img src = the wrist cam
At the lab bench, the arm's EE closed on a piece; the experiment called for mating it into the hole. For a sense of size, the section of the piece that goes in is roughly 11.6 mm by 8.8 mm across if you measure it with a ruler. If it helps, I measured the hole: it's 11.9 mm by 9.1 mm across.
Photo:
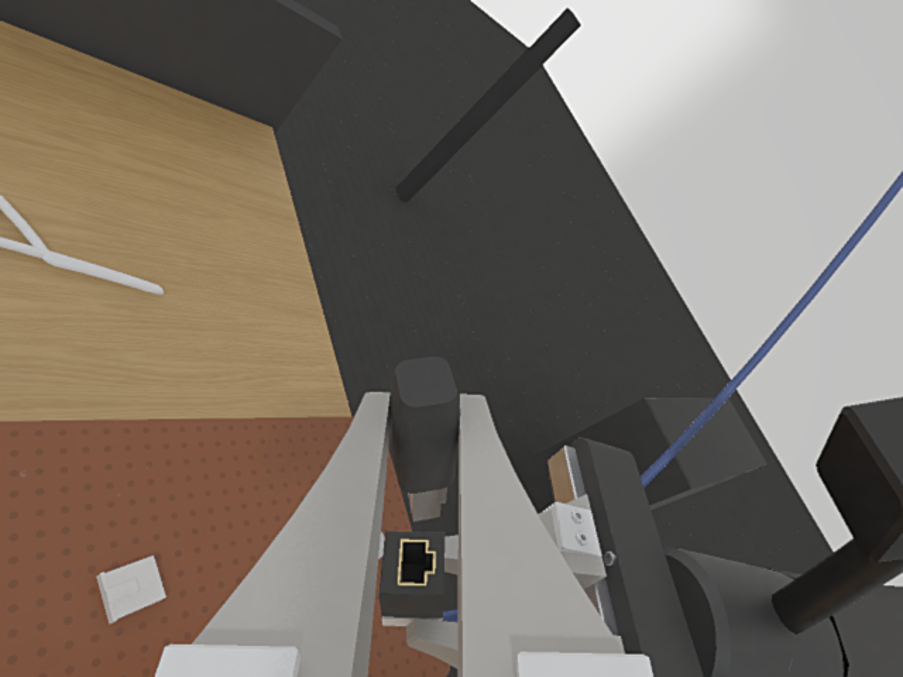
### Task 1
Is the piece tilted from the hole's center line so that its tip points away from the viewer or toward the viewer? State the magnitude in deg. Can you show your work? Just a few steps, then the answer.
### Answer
If it were straight, the piece would be seen about 30° from end-on
It's seen about 30° from end-on
Its tail end leans 30 - 30 = 0°
Answer: 0°
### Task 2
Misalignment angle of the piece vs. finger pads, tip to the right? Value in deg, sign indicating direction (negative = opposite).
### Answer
-1
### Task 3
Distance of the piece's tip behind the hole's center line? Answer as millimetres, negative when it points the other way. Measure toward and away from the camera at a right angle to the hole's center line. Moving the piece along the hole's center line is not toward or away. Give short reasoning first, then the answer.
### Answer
Tip at (422, 498), hole at (413, 562)
Gap along the axis ≈ 28.9 mm
Pushed straight in, it lands at (422, 551)
Its miss has a component of 10.4 px away from the viewer
Scale that way ≈ 3.48 px/mm
Offset = 10.4 / 3.48 = 3.0 mm
Answer: 3.0
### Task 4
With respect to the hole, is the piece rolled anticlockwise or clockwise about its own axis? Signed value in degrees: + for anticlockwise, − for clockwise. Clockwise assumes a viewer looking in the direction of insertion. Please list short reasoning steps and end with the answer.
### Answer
Across its tip, its midline runs from (404, 501) to (439, 495)
Matched to the hole, that would run from (404, 497) to (439, 499)
So it's rolled about 13° anticlockwise
Answer: 13
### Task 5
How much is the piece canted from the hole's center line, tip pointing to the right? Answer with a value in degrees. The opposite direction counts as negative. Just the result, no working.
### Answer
-1
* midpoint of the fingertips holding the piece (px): (425, 401)
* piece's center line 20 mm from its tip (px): (423, 452)
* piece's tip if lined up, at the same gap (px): (411, 509)
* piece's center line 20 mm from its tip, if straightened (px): (422, 452)
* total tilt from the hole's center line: 1°
